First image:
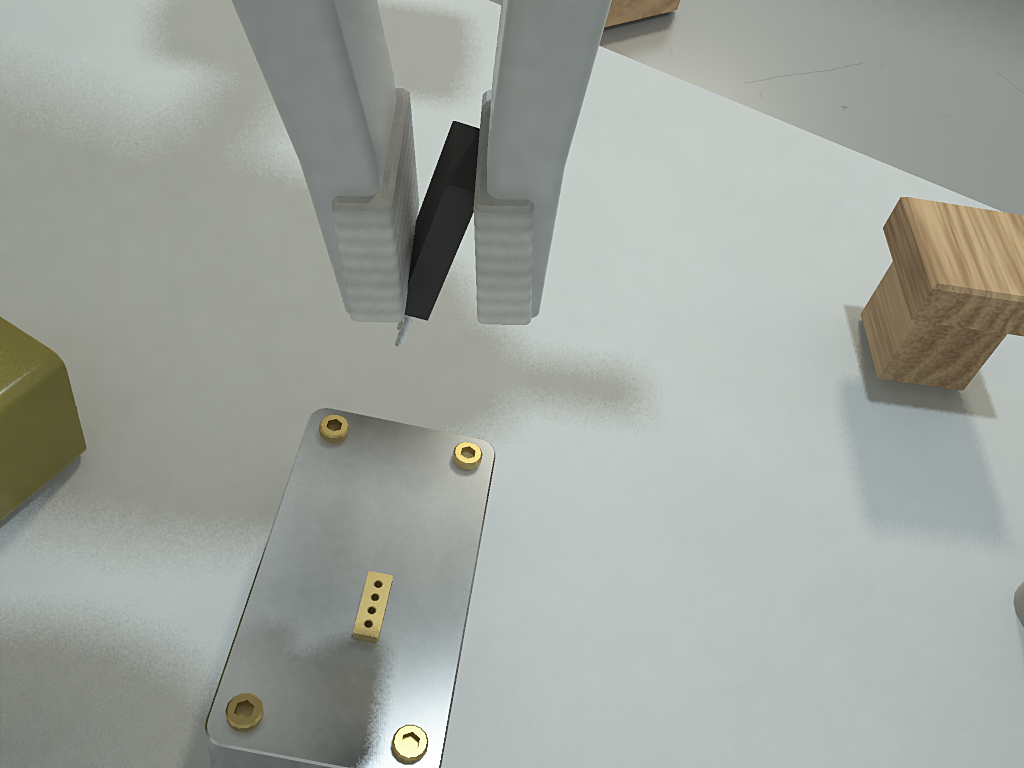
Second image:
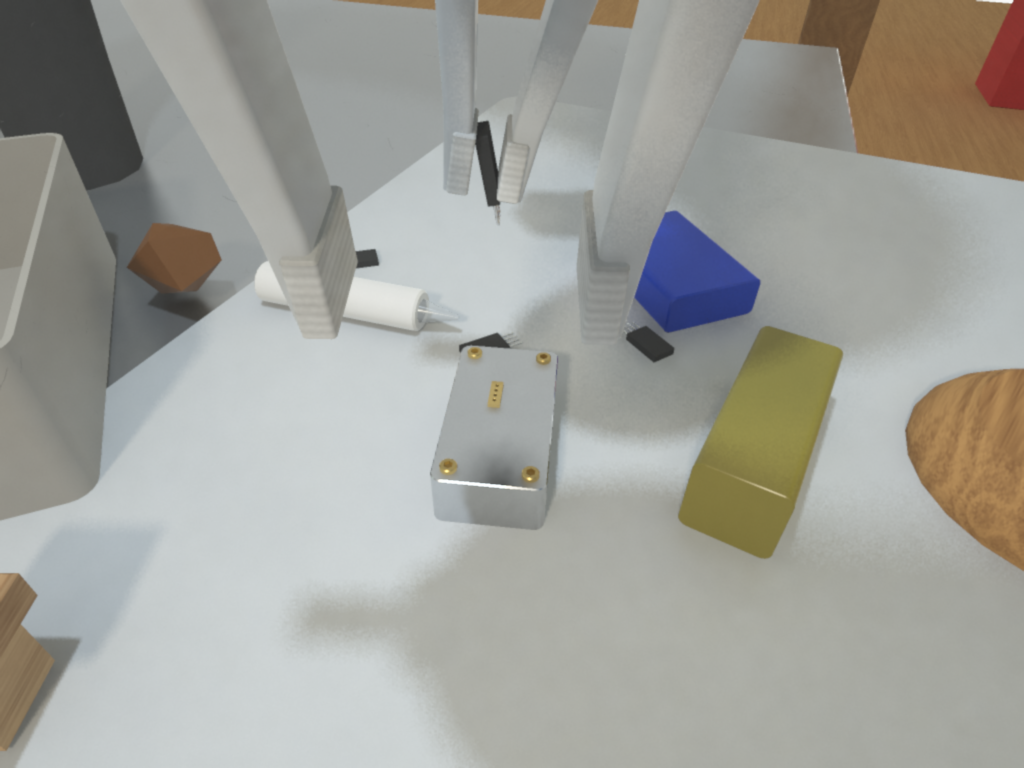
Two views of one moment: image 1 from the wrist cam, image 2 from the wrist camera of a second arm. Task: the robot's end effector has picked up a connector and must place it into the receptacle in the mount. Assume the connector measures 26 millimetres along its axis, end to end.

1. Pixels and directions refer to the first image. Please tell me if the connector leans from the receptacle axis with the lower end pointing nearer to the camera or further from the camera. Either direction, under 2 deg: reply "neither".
neither

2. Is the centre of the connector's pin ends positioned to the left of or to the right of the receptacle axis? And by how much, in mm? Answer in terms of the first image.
0.9 mm left

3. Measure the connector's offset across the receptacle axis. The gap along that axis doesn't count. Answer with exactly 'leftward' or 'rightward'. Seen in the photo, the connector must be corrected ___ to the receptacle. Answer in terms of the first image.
rightward

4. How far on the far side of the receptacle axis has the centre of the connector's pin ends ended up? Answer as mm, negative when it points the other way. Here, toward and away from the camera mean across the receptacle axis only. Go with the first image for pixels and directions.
1.4

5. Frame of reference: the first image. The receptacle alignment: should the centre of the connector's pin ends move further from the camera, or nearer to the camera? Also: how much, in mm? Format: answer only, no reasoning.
1.4 mm nearer

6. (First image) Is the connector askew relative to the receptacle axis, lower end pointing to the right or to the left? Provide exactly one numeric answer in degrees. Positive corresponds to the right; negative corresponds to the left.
-10

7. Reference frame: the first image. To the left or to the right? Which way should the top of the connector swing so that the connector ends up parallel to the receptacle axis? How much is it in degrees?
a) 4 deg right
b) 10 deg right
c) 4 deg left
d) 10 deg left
d

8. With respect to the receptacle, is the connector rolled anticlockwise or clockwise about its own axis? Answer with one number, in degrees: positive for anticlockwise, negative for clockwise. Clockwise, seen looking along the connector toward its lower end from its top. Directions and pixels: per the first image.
6

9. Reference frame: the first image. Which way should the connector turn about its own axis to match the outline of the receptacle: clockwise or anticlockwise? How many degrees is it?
6 deg clockwise

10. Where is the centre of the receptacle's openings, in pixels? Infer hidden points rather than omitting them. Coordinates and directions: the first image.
(373, 603)

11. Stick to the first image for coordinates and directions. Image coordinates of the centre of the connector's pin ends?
(401, 320)

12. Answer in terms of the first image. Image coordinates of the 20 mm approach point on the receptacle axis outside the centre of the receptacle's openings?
(381, 542)

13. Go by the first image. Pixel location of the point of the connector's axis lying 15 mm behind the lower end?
(436, 232)

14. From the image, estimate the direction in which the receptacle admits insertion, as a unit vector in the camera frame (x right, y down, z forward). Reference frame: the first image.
[-0.17, 0.64, 0.75]

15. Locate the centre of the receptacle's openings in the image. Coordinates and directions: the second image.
(495, 392)

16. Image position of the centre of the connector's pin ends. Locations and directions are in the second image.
(498, 218)

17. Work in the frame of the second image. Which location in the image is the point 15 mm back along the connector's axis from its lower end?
(489, 168)

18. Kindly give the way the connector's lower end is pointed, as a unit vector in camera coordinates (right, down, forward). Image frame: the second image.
[0.16, 0.74, 0.65]

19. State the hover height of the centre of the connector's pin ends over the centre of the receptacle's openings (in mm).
68.7

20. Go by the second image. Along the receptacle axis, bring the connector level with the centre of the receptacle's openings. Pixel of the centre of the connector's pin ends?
(498, 395)

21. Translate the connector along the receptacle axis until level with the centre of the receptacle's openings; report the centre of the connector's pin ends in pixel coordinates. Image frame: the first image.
(369, 595)
